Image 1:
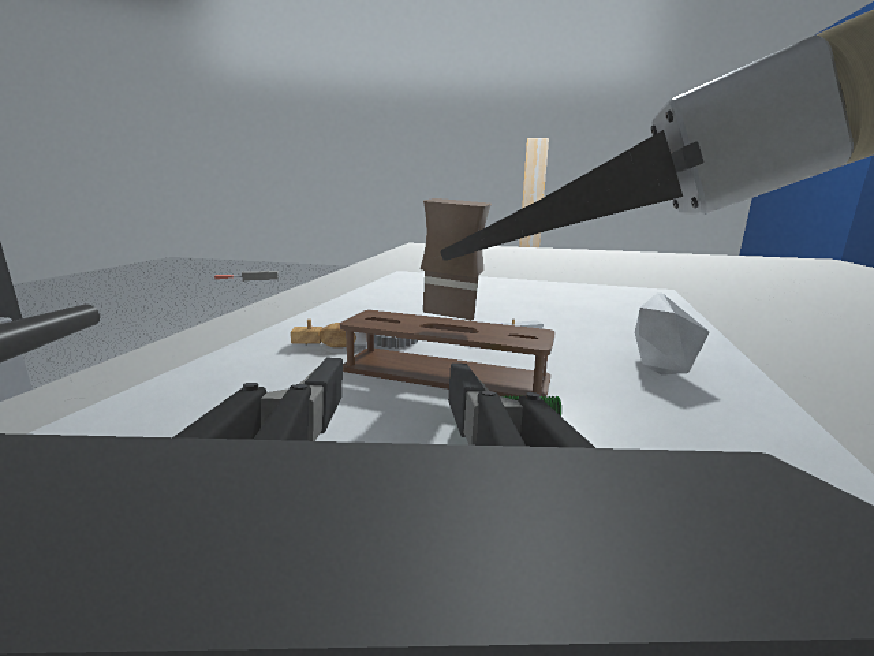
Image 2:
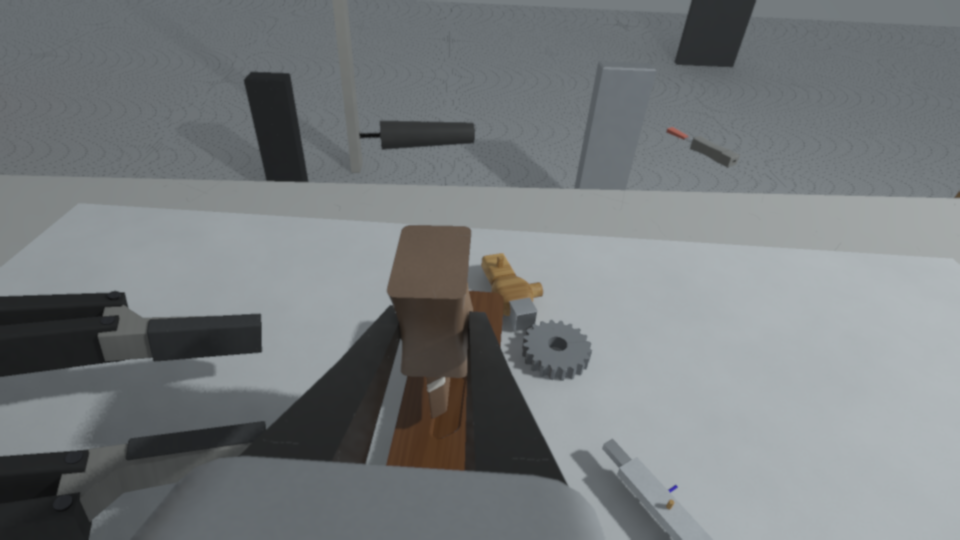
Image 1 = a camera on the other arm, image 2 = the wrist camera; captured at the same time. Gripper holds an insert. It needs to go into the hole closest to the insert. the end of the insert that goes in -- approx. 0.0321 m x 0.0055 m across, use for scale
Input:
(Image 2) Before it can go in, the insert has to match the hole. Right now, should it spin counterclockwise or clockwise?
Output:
clockwise
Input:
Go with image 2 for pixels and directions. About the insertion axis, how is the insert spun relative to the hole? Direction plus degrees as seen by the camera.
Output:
CCW 2°
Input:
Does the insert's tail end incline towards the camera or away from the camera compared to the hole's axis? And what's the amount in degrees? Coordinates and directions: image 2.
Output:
Towards, 4°
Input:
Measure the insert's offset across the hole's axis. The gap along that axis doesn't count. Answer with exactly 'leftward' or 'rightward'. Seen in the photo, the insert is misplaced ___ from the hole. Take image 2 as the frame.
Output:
leftward
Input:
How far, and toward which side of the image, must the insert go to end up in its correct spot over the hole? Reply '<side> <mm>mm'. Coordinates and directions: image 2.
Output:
right 2.9mm
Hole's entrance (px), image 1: [449, 327]
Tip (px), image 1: [449, 315]
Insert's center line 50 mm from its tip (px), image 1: [455, 231]
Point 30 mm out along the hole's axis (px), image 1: [450, 279]
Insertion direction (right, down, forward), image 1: [-0.01, 0.95, 0.30]
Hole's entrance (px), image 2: [449, 398]
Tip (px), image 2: [442, 384]
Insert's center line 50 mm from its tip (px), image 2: [434, 295]
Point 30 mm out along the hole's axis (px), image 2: [451, 347]
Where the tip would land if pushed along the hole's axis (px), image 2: [442, 398]
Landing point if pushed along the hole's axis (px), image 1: [448, 329]
